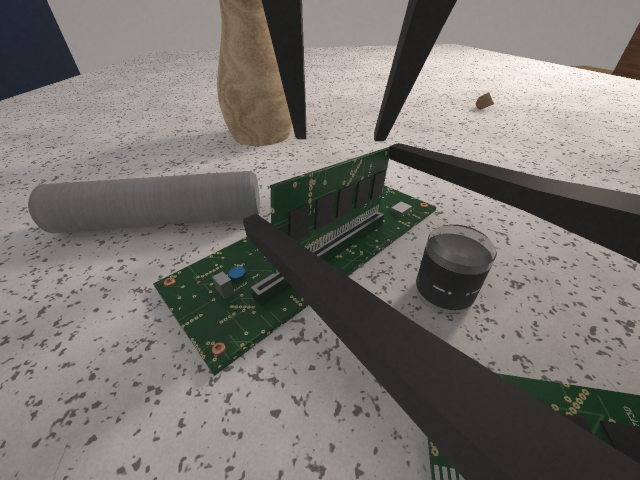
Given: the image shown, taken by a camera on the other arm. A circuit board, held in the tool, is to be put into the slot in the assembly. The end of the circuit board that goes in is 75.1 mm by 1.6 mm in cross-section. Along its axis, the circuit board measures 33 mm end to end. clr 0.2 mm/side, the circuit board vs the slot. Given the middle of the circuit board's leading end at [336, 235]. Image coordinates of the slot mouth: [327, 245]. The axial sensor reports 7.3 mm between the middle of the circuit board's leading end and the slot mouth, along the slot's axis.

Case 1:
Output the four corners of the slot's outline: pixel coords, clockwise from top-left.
[259, 285], [374, 214], [377, 215], [262, 288]
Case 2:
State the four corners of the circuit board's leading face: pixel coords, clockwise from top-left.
[275, 270], [375, 210], [377, 211], [278, 272]
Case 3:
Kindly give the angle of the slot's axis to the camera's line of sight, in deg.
50
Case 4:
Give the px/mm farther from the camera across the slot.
1.4
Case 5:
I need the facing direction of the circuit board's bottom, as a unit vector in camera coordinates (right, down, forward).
[-0.07, 0.86, 0.51]
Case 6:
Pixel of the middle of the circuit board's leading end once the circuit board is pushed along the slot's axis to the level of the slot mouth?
[335, 247]
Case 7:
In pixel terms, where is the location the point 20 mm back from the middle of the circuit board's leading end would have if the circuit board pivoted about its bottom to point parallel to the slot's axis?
[337, 195]
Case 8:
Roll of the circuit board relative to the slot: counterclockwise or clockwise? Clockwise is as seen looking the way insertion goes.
Counterclockwise
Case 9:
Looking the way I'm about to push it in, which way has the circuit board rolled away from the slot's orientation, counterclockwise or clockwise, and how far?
Counterclockwise, 7°.
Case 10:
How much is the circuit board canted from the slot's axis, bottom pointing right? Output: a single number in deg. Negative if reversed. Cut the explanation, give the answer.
-4
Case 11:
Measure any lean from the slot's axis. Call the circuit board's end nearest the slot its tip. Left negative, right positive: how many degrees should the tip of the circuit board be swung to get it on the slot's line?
4°
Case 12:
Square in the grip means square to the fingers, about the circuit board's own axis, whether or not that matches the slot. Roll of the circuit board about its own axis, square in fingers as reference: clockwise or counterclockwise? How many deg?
8° counterclockwise
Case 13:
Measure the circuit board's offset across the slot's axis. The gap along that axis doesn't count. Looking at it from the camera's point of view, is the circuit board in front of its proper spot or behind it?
front
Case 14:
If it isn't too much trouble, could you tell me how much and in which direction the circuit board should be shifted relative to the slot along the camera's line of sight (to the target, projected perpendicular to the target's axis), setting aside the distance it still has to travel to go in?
1.4 mm away from the camera
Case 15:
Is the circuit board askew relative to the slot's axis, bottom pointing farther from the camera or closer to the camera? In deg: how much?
8° closer
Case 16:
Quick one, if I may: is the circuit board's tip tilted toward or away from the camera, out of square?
Toward
